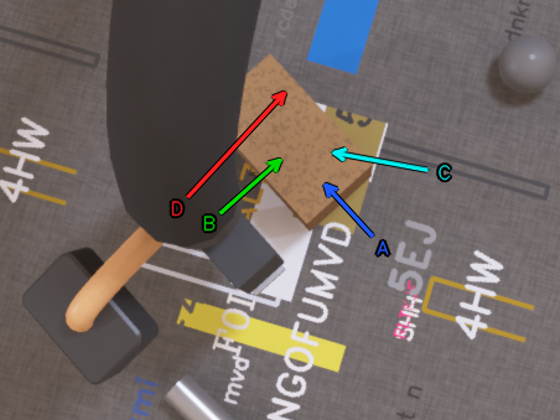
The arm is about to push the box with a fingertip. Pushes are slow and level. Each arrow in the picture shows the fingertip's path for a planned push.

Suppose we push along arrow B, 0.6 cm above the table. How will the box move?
It slides along with almost no turn.
